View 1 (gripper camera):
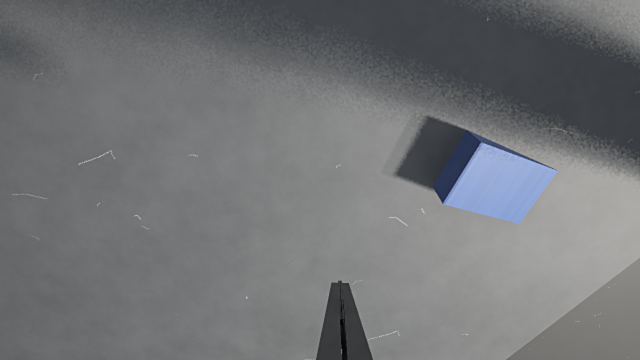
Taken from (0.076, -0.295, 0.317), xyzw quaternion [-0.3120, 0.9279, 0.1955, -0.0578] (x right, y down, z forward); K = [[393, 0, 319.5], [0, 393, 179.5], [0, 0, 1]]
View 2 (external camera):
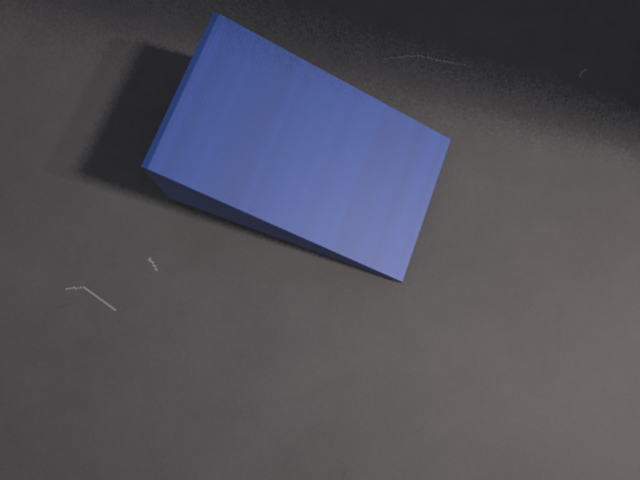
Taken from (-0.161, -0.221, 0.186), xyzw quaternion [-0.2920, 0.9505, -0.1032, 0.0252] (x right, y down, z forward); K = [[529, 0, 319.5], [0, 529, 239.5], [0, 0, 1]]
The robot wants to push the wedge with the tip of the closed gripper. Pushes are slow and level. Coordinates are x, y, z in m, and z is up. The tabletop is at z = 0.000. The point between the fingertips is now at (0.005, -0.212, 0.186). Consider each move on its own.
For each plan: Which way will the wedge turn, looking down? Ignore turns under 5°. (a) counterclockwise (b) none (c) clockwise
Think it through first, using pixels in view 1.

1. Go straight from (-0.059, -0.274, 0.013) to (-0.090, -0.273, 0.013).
Center of mass: (486, 178)
Path: (442, 141) to (469, 164)
The line of the push goes through the center of mass.
That leaves almost no lever to turn it.
Answer: b

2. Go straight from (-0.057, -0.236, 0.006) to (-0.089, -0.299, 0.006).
Center of mass: (486, 178)
Path: (407, 171) to (489, 136)
Looking along the push, its line passes 0.032 m left of the center of mass.
Pushing on the left turns it clockwise.
Answer: c
